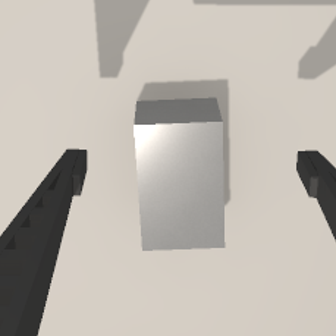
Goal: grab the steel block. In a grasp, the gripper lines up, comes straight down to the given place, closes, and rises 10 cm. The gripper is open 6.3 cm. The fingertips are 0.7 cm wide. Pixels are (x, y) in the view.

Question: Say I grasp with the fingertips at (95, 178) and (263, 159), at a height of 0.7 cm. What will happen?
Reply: It's held firmly, and lifts cleanly.
